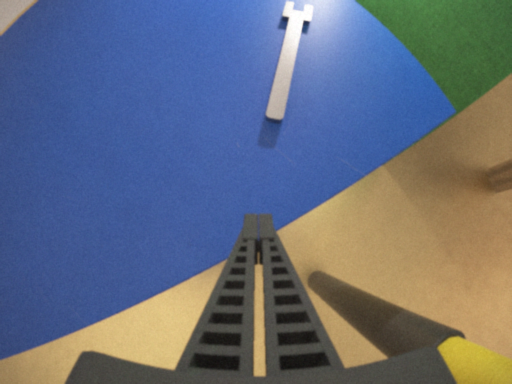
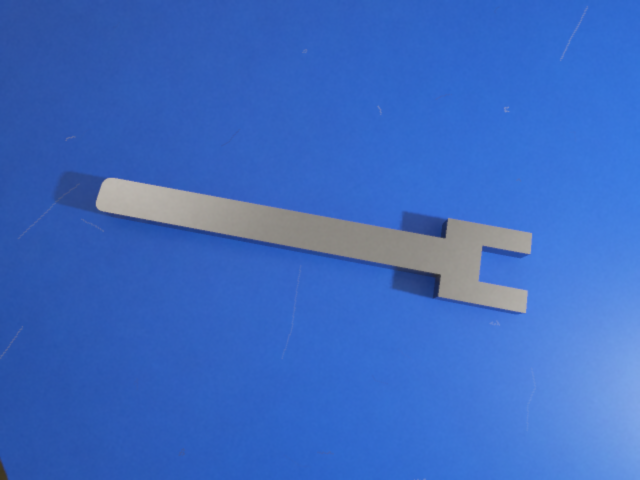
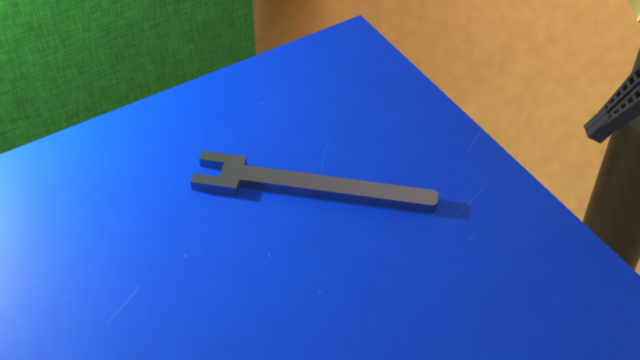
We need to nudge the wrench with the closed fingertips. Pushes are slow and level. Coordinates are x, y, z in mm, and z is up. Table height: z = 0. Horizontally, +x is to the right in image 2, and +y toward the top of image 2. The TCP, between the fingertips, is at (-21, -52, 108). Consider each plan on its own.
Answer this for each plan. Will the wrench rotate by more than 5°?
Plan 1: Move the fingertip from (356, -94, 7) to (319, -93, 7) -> No.
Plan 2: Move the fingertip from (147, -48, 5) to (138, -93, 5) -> Yes.
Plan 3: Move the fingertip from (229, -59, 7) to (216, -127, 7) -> Yes.
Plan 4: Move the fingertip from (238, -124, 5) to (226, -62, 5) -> Yes.
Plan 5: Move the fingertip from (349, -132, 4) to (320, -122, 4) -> No.
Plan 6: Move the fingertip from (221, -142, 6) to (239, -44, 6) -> Yes.
